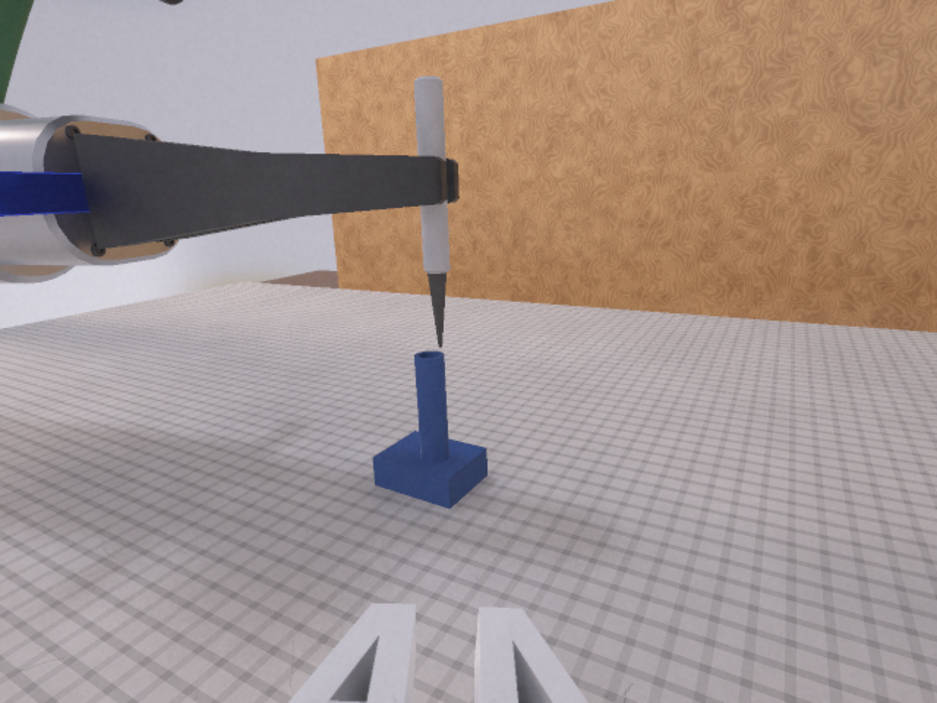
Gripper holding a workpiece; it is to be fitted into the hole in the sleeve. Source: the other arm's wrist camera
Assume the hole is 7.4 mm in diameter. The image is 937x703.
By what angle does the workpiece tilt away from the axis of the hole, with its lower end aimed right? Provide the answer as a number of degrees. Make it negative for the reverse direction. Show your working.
Lower end at (440, 347)
50 mm back along its center line: (433, 200)
If it were straight, that would be at (432, 200)
The difference has a component of 1.0 px right
At about 3.05 px/mm, that's 1.0 / 3.05 = 0.3 mm
Its top leans asin(0.3 / 50) = 0° that way
Answer: 0
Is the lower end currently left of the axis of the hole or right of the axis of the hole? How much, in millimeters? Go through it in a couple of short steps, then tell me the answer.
Lower end at (440, 347), hole at (429, 355)
Gap along the axis ≈ 2.1 mm
Pushed straight in, it lands at (440, 353)
Its miss has a component of 11.7 px right
Scale that way ≈ 2.84 px/mm
Offset = 11.7 / 2.84 = 4.1 mm
Answer: Right, 4.1 mm
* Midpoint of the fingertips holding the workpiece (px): (450, 180)
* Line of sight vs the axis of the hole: 73°
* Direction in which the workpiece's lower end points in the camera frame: [0.03, 0.96, 0.28]
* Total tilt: 1°
